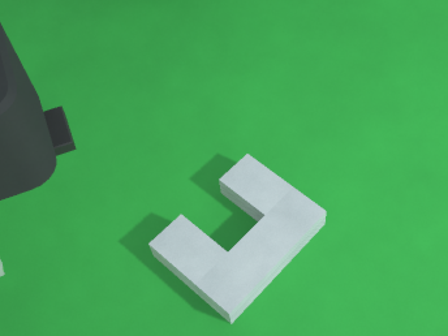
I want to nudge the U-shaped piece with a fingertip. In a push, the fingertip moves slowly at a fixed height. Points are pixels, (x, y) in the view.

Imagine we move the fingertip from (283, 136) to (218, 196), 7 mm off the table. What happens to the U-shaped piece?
It slides, and turns counterclockwise by about 25° (seen from above).
